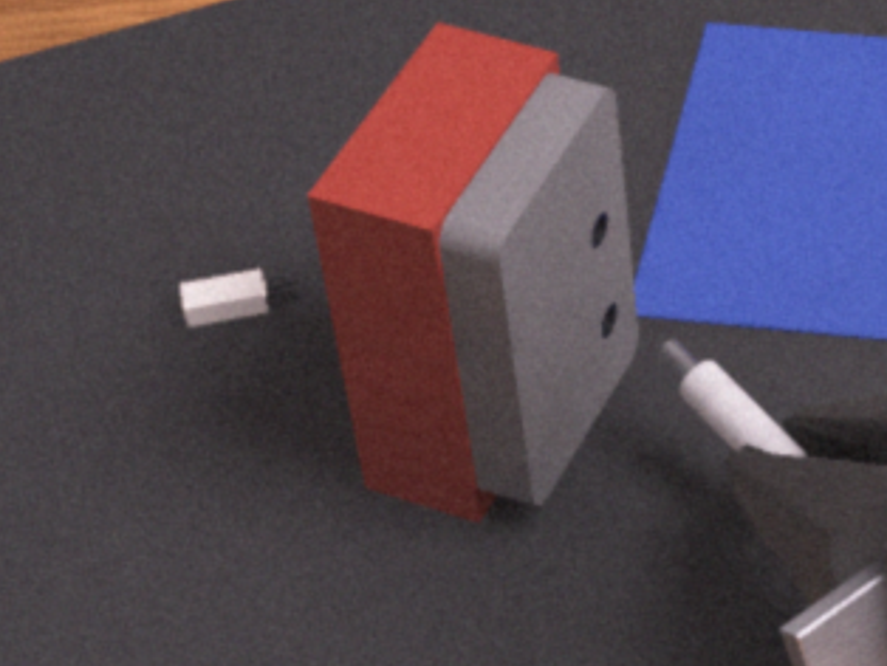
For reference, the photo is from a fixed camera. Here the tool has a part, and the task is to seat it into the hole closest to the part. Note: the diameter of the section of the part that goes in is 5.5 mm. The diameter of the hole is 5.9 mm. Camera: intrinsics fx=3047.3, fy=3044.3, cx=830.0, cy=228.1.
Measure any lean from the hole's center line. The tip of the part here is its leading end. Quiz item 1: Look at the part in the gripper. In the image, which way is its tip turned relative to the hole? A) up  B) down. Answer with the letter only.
A
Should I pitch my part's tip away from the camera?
No.
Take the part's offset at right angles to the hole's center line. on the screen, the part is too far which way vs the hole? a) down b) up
a
